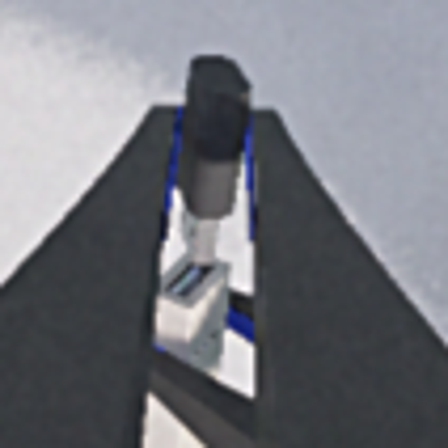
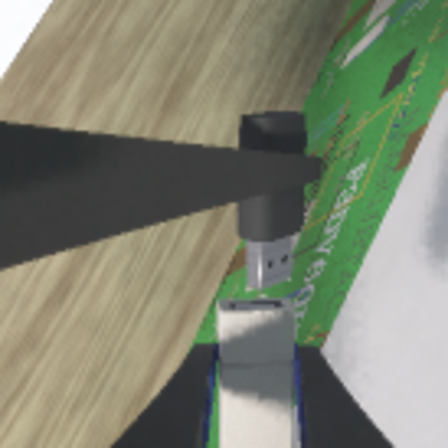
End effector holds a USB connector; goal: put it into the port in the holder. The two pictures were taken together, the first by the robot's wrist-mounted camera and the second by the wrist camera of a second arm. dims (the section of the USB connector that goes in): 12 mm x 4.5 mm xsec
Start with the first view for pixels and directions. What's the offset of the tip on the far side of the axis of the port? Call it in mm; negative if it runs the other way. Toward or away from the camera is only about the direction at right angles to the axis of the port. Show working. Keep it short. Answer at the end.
The first view: tip at (195, 246), port at (190, 277)
The second view: tip at (269, 282), port at (256, 304)
Let g be the gap along the axis, d the offset away from the first view's camera, and s the offset to the right in the first view
s ≈ 0.5 mm
In the first view it looks 6.3 mm out along the axis: 0.8 g + 0.59 d = 6.3
In the second view it looks 3.2 mm across the axis (right is positive): 0.84 d + 0.54 s = 3.2
Solving: g = 5.3 mm, d = 3.5 mm
Answer: +3.5
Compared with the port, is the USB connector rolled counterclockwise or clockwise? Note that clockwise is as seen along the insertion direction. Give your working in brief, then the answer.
Across its tip, its midline runs from (184, 246) to (206, 245)
Matched to the port, that would run from (185, 242) to (205, 250)
So it's rolled about 43° counterclockwise
Answer: Counterclockwise
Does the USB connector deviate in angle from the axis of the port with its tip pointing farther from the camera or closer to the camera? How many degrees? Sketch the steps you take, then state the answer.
Tip at (195, 246)
30 mm back along its center line: (214, 116)
If it were straight, that would be at (206, 113)
The difference has a component of 1.6 px closer to the camera
At about 2.36 px/mm, that's 1.6 / 2.36 = 0.7 mm
Its back end leans asin(0.7 / 30) = 1° that way, so its tip points farther from the camera
Answer: Farther, 1°
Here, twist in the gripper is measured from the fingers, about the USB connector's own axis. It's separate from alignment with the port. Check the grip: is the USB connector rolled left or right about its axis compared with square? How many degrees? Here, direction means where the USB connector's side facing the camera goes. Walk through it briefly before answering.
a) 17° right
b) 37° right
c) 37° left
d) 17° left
Across its tip, its midline runs from (184, 246) to (206, 245)
Square in the fingers, that would run from (184, 244) to (206, 247)
So it's rolled about 17° right
Answer: a
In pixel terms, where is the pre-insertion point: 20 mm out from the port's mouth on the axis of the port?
(197, 192)
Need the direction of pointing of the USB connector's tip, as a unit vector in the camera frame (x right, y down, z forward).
[-0.13, 0.90, 0.42]
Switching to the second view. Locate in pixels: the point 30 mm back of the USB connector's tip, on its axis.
(272, 155)
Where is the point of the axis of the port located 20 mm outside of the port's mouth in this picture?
(256, 222)
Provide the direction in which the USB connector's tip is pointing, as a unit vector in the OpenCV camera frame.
[0.00, 0.92, 0.39]
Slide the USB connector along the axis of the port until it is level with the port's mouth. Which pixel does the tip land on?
(269, 302)
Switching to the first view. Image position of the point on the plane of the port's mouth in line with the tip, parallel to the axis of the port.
(193, 267)
